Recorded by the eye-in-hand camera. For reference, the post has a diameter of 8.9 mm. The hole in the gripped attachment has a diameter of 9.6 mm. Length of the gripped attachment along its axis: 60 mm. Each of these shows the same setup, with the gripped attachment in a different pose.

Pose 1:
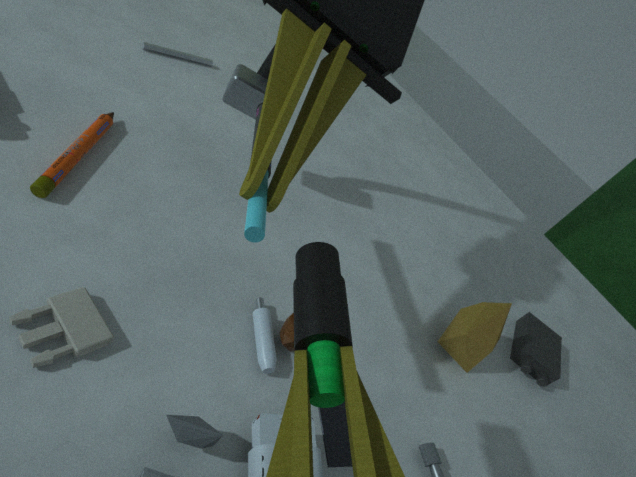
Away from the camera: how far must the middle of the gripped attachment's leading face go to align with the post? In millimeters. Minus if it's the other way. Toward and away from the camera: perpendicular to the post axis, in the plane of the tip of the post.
3
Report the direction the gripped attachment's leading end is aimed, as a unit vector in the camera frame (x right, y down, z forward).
[-0.05, -0.73, 0.68]
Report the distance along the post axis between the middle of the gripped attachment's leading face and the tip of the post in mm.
17 mm

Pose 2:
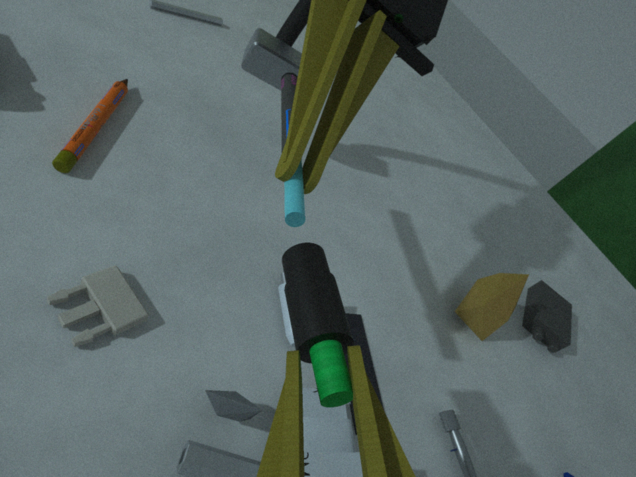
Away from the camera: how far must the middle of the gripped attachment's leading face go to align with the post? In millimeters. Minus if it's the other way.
-2
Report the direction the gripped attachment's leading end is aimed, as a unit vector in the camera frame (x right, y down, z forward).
[-0.20, -0.72, 0.66]
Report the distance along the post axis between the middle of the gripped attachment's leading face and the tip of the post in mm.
21 mm

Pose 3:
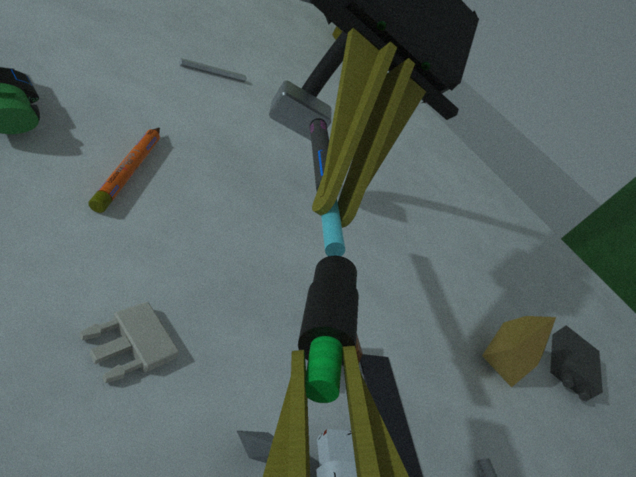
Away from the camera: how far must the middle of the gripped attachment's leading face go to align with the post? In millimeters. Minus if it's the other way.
-2
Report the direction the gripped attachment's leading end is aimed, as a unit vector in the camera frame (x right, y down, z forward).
[0.11, -0.56, 0.82]
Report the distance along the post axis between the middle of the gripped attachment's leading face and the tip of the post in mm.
12 mm

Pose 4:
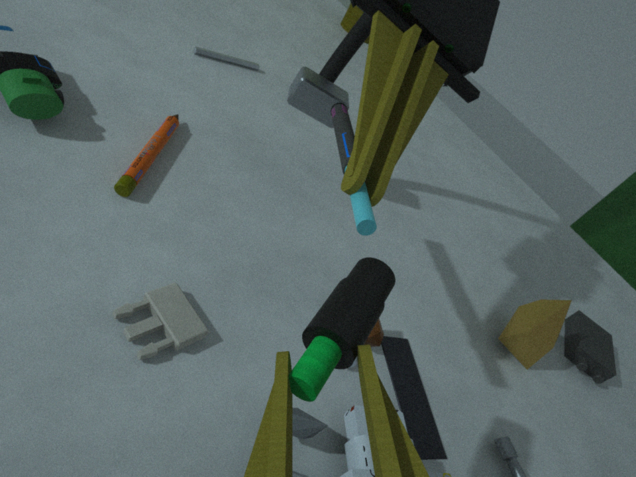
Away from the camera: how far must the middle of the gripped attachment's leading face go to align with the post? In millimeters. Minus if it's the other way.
-4
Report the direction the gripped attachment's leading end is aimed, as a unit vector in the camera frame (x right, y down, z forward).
[0.48, -0.55, 0.68]
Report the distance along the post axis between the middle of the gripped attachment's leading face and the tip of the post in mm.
26 mm

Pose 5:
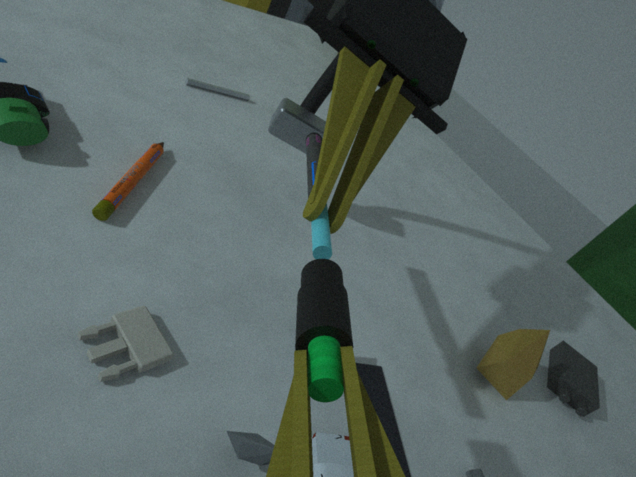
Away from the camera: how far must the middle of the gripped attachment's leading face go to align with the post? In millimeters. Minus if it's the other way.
1
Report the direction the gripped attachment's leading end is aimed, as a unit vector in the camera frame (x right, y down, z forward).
[-0.01, -0.53, 0.85]
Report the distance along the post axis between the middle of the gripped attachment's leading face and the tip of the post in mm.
17 mm

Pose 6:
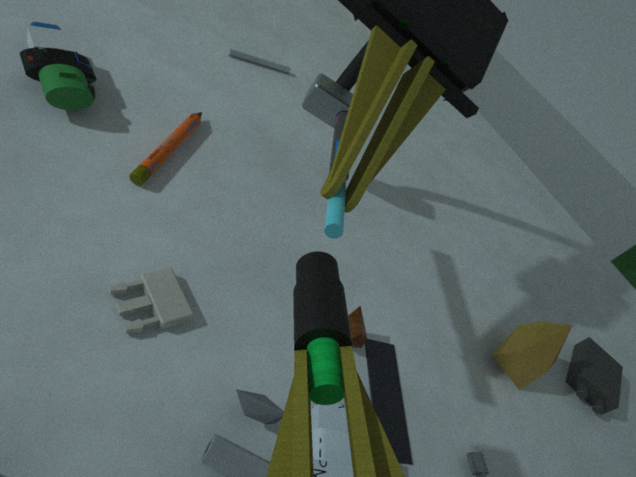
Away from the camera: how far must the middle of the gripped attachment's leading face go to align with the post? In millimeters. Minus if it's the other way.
3
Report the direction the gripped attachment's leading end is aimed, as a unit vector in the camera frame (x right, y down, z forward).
[-0.05, -0.62, 0.79]
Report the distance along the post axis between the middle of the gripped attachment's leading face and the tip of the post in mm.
30 mm

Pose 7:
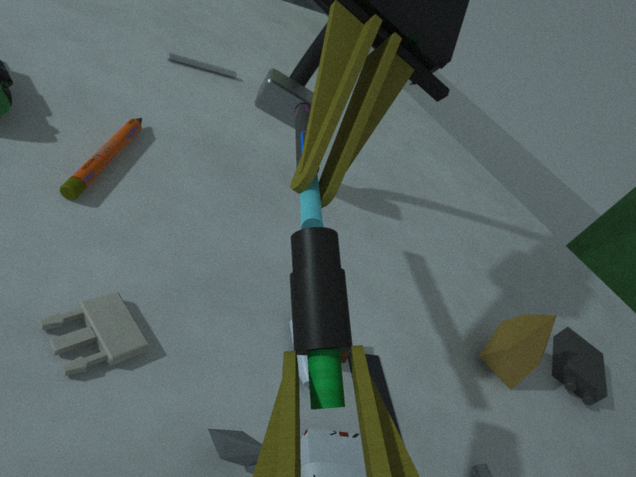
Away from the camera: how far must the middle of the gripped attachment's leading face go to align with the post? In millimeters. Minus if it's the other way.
5
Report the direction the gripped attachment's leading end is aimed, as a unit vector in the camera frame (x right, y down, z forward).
[-0.08, -0.94, 0.34]
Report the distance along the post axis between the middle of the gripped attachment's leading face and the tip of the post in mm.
13 mm

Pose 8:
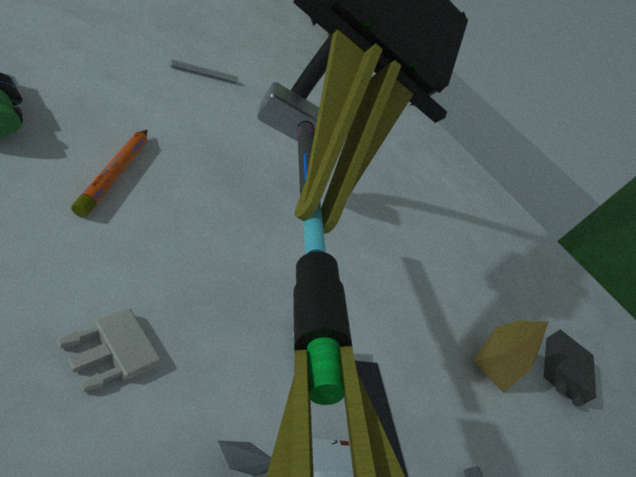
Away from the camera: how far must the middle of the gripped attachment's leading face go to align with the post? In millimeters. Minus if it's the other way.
0
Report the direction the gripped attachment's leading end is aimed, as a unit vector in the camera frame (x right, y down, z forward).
[-0.05, -0.62, 0.79]
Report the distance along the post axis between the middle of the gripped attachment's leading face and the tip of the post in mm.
6 mm
